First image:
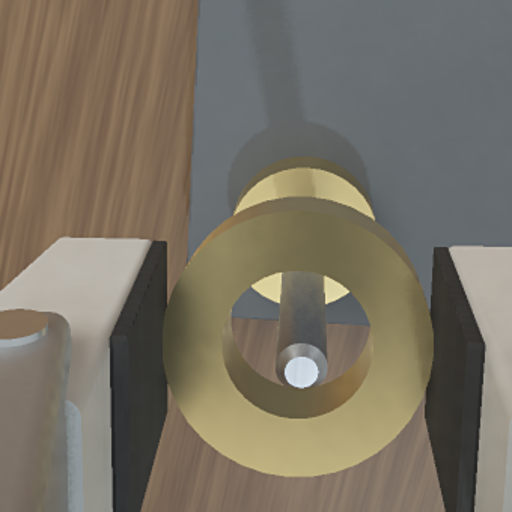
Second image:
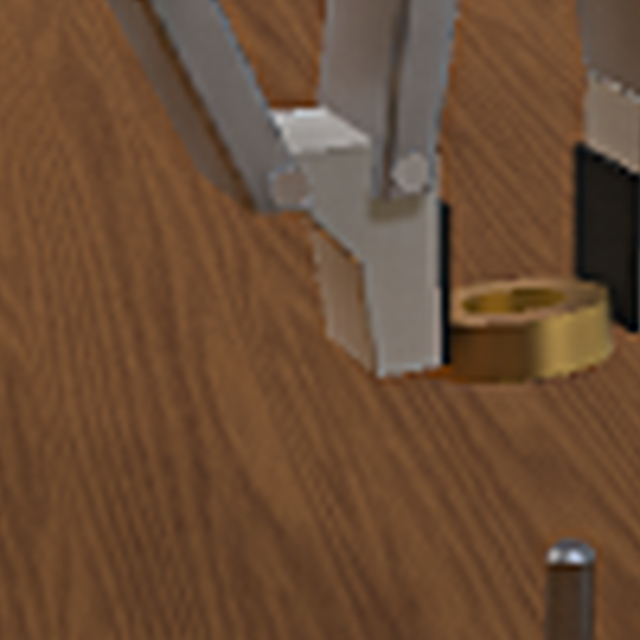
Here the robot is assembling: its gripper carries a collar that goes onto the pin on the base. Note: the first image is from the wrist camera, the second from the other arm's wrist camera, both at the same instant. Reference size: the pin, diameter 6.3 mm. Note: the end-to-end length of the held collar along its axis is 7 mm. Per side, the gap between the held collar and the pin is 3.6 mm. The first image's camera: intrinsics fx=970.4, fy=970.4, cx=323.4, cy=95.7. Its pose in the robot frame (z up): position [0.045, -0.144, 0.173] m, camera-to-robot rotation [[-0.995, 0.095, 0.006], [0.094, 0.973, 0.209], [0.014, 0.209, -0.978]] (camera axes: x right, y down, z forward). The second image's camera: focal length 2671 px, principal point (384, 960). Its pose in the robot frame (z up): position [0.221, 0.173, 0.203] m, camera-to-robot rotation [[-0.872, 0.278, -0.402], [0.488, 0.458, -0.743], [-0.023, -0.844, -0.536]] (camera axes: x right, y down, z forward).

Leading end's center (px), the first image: (300, 319)
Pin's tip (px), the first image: (301, 372)
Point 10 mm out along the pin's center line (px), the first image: (300, 416)
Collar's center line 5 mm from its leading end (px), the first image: (298, 336)
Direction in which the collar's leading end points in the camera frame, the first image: [0.02, -0.08, 1.00]
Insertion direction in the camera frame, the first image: [-0.01, -0.21, 0.98]
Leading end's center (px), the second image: (517, 359)
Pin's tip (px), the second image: (571, 545)
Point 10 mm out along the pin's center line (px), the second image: (572, 470)
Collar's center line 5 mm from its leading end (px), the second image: (514, 320)
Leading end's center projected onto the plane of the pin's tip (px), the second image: (517, 501)
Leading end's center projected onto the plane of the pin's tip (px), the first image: (302, 247)
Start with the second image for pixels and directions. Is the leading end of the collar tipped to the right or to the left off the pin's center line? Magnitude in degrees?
5° right
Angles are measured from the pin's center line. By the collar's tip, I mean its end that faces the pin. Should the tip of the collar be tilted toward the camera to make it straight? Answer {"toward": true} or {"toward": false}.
{"toward": false}
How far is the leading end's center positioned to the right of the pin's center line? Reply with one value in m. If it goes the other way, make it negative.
-0.0070
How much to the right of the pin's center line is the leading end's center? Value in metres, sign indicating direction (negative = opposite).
-0.0070
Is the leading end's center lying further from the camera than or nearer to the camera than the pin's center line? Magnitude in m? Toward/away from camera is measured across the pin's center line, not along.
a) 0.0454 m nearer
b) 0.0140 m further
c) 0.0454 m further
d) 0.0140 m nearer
b
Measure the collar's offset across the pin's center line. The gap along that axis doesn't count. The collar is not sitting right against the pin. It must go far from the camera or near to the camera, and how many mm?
Near to the camera, by 14.0 mm.
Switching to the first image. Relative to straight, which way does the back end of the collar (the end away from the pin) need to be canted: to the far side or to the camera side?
Far side
